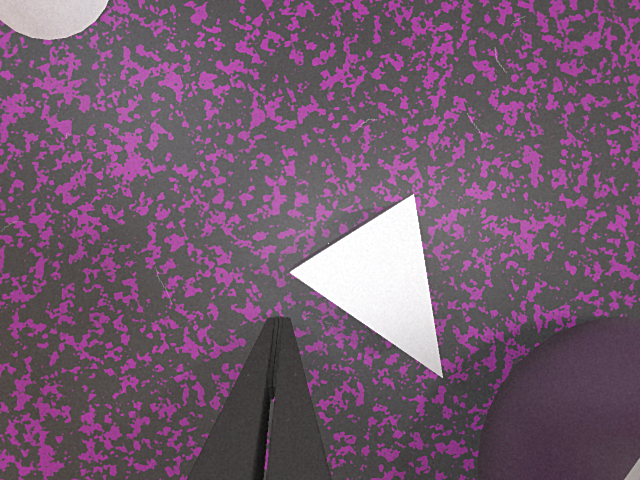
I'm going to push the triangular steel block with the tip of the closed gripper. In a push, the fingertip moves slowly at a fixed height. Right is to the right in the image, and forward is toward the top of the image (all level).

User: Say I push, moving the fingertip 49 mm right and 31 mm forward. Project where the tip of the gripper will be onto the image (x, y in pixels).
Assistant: (384, 257)

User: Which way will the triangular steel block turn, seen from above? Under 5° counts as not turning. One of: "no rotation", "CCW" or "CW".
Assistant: CW

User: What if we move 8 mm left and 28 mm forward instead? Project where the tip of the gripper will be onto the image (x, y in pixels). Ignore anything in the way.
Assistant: (263, 262)

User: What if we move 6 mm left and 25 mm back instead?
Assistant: (266, 376)

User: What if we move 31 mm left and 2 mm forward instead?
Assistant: (213, 318)
